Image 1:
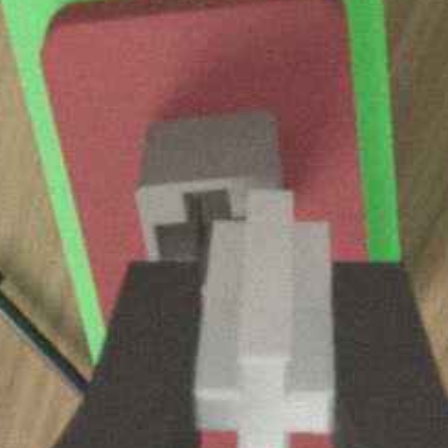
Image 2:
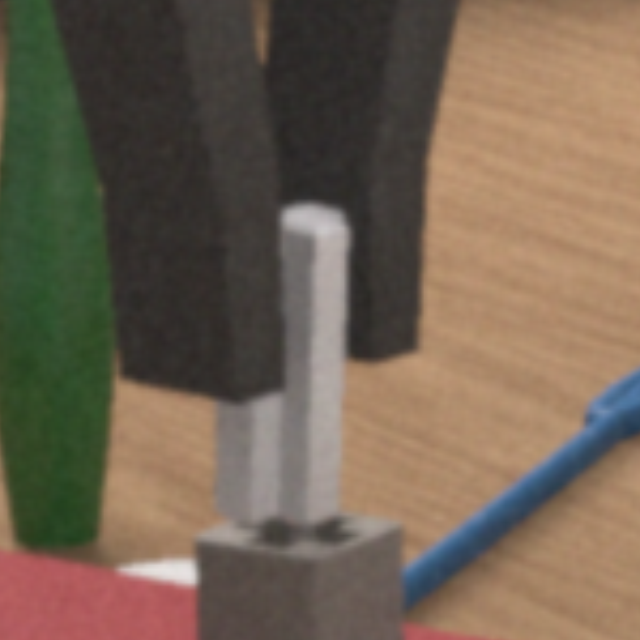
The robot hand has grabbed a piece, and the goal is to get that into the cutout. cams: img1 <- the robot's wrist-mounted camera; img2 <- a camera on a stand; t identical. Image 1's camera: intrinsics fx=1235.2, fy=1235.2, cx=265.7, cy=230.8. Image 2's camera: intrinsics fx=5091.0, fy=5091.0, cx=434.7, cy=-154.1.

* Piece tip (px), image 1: (271, 236)
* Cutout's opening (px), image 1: (213, 238)
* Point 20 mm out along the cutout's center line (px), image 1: (207, 342)
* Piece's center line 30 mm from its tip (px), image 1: (264, 400)
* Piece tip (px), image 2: (276, 511)
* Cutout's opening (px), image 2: (298, 530)
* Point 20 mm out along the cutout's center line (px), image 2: (295, 350)
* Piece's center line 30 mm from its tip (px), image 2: (283, 237)
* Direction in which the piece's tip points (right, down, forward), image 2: [-0.03, 0.99, 0.15]
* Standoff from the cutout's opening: 4 mm
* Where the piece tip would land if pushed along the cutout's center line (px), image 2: (276, 549)
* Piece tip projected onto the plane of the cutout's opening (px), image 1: (270, 217)

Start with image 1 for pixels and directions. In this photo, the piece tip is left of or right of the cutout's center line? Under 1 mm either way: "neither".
Right

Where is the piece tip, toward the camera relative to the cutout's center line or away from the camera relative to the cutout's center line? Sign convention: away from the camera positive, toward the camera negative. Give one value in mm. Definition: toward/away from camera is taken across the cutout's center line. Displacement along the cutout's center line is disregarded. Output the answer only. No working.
-3

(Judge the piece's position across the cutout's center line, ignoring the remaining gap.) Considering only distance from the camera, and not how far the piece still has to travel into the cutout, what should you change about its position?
Move it farther from the camera

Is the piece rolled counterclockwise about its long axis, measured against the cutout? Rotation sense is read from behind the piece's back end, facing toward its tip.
No

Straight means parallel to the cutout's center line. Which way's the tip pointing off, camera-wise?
Away from the camera.

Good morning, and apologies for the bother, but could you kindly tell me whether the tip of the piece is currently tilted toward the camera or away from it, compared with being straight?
Away

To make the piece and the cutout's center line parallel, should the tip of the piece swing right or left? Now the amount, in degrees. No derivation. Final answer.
Left, 2°

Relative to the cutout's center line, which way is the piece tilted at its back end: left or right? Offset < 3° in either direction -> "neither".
neither
